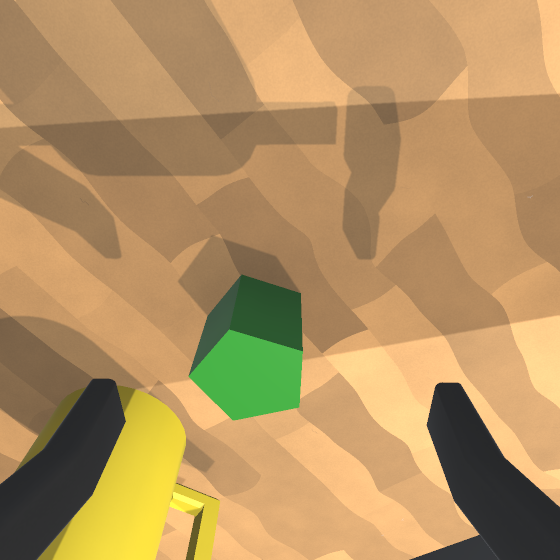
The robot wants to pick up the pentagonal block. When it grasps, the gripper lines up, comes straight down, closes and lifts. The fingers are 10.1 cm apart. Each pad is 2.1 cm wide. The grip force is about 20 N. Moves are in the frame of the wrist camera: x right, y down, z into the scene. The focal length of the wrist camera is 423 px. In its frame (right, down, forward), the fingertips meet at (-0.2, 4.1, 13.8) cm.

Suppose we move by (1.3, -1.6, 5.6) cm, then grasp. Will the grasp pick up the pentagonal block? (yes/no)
yes

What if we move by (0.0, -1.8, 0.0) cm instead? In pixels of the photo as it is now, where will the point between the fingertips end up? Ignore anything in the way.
(274, 348)

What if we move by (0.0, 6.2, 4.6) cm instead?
(275, 515)
